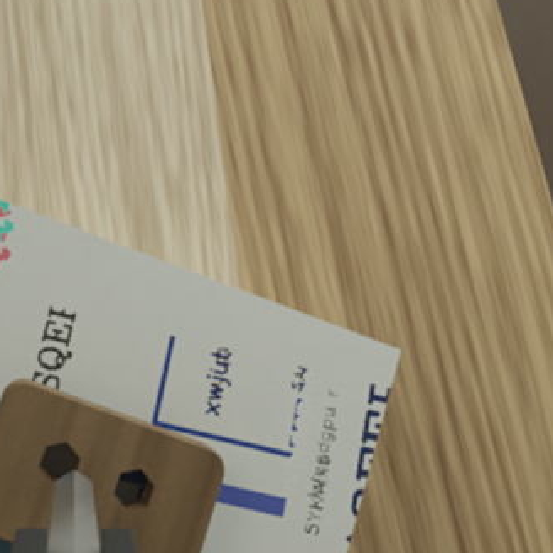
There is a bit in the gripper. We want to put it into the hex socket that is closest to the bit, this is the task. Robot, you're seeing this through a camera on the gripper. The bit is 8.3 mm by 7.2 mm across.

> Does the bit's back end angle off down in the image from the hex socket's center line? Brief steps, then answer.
Tip at [73, 491]
30 mm back along its center line: [73, 530]
If it were straight, that would be at [90, 536]
The difference has a component of 6.8 px up in the image
At about 6.66 px/mm, that's 6.8 / 6.66 = 1.0 mm
Its back end leans asin(1.0 / 30) = 2° that way, so its tip points down in the image
So: No

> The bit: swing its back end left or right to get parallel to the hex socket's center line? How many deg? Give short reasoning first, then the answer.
Tip at [73, 491]
30 mm back along its center line: [73, 530]
If it were straight, that would be at [90, 536]
The difference has a component of 16.9 px left
At about 6.19 px/mm, that's 16.9 / 6.19 = 2.7 mm
Its back end leans asin(2.7 / 30) = 5° that way, so its tip points right
So: 5 degrees right

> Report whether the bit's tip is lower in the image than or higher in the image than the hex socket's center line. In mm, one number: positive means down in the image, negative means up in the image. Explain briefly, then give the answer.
Tip at [73, 491], hex socket at [59, 463]
Gap along the axis ≈ 8.8 mm
Pushed straight in, it lands at [69, 481]
Its miss has a component of 18.4 px down in the image
Scale that way ≈ 5.05 px/mm
Offset = 18.4 / 5.05 = 3.6 mm
So: 3.6

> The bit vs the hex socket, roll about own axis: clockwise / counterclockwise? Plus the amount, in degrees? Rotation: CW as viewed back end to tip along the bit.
19 degrees counterclockwise
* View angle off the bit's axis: 11 degrees
